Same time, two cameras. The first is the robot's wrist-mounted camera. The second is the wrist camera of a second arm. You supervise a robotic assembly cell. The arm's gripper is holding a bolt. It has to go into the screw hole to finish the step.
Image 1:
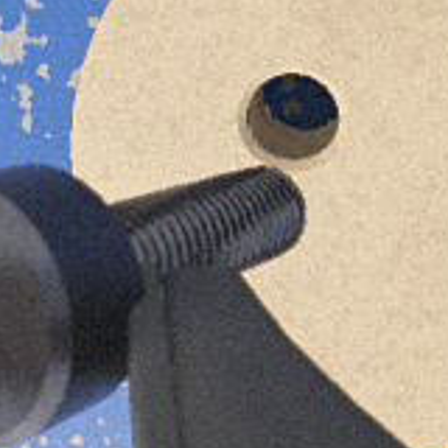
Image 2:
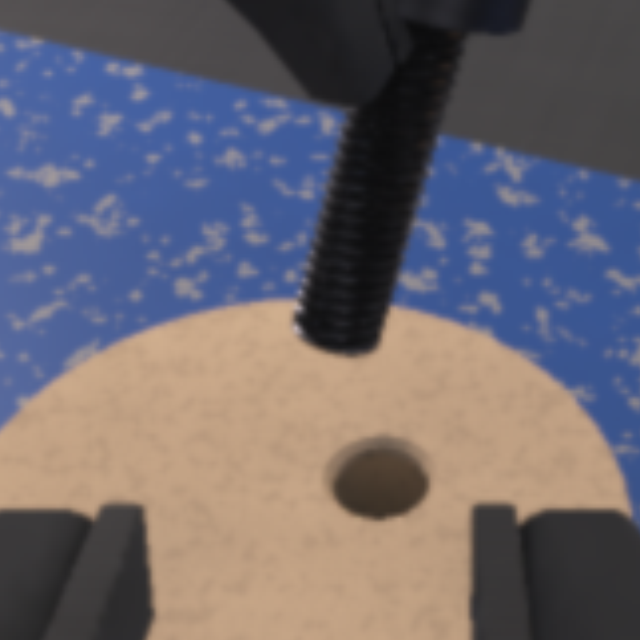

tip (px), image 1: [265, 211]
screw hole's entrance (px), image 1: [291, 120]
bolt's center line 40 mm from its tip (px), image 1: [12, 298]
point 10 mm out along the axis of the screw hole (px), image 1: [281, 142]
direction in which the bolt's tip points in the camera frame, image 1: [0.60, -0.12, 0.79]
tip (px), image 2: [335, 334]
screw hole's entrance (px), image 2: [380, 477]
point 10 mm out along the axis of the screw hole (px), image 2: [376, 414]
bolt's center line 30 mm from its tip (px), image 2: [407, 65]
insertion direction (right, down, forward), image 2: [0.01, 0.73, 0.68]
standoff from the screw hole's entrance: 1.93 cm
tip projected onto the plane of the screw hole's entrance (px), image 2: [345, 460]
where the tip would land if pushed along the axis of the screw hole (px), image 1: [286, 158]

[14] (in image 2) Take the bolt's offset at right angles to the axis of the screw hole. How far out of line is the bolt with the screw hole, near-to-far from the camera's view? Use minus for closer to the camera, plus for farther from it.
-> +2.9 mm

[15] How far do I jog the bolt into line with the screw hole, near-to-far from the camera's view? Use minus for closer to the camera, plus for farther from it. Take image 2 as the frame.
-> -2.9 mm

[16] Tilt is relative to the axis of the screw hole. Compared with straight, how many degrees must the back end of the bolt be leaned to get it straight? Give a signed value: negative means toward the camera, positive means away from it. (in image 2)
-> -13°

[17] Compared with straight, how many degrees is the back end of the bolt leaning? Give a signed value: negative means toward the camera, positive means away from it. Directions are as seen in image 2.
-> +13°

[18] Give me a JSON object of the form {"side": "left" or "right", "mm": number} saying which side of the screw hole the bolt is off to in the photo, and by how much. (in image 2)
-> {"side": "left", "mm": 3.9}

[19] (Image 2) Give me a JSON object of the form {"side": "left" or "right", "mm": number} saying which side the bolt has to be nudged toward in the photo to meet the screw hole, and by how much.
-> {"side": "right", "mm": 3.9}

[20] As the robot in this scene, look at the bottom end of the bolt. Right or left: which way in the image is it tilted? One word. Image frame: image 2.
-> left

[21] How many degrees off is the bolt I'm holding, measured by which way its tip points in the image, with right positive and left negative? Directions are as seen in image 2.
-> -17°

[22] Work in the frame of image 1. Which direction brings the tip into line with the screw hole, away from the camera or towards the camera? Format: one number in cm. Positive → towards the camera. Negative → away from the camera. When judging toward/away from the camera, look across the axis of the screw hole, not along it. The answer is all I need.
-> +0.47
